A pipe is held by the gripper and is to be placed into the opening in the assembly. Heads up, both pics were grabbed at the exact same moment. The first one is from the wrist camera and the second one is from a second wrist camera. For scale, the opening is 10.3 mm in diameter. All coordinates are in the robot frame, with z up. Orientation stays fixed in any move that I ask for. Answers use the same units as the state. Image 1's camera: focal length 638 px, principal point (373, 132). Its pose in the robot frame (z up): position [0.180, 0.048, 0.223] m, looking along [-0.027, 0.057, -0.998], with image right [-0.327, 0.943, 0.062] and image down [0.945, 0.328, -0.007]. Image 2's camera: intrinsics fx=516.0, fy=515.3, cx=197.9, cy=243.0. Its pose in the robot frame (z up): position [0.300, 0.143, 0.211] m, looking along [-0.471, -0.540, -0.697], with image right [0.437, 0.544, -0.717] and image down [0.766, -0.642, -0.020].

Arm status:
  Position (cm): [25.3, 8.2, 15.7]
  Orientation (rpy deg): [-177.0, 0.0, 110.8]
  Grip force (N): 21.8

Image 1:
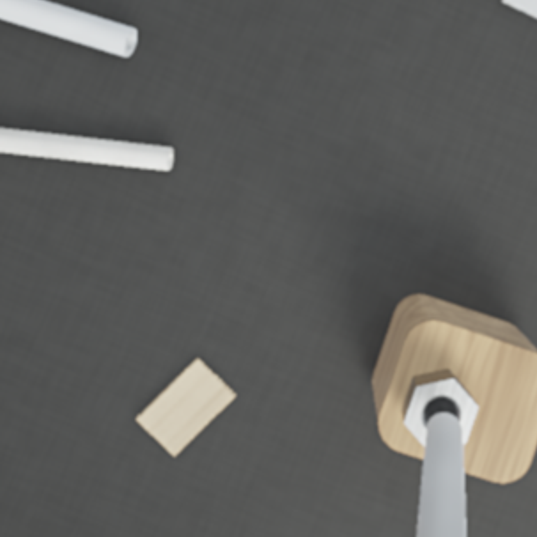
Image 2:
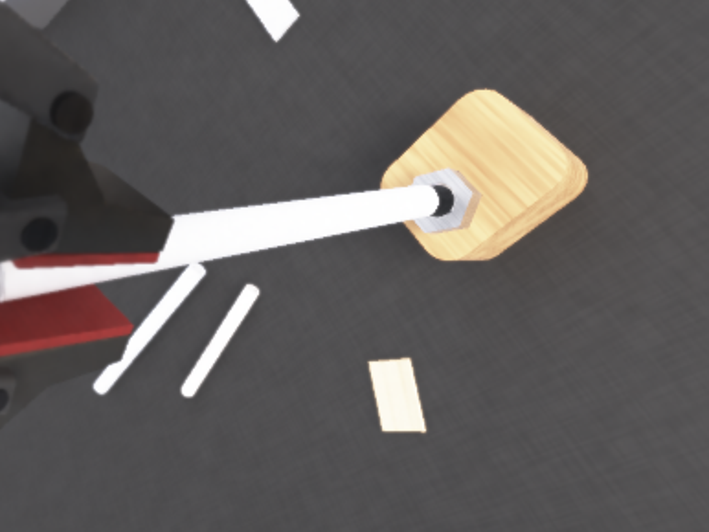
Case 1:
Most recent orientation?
[-177.0, 0.0, 110.8]
